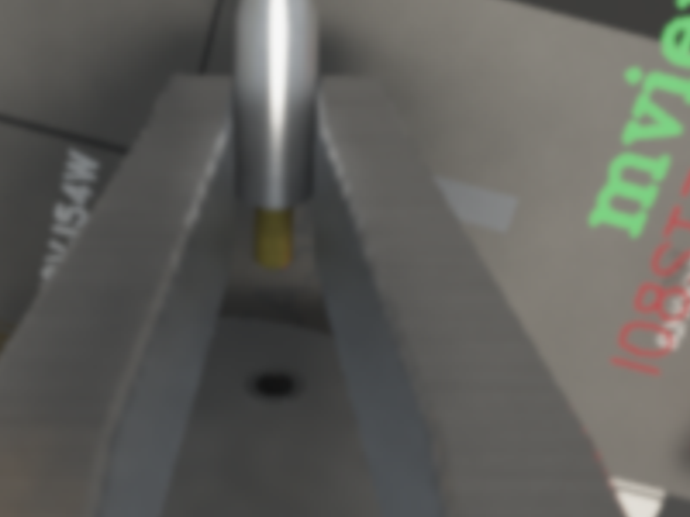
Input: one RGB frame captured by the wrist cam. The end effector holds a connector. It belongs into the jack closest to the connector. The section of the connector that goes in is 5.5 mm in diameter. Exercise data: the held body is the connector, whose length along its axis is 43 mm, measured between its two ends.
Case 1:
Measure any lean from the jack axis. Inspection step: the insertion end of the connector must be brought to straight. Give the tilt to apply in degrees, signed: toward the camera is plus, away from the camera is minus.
-5°
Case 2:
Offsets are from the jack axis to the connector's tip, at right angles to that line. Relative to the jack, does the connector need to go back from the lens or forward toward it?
Back from the lens, 4 mm.
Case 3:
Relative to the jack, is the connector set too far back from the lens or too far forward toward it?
Too far forward toward the lens, 4 mm.
